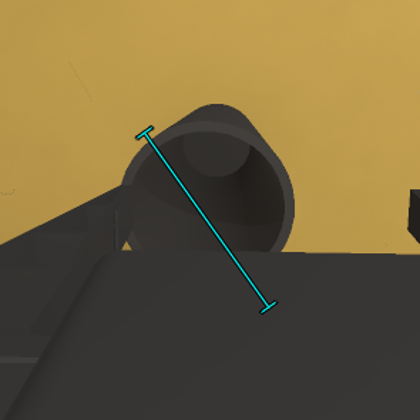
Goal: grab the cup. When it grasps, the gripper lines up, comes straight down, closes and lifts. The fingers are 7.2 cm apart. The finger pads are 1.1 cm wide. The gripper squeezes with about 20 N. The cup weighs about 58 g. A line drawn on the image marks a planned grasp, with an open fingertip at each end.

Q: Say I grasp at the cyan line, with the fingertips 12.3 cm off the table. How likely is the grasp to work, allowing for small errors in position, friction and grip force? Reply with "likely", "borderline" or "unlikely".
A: unlikely
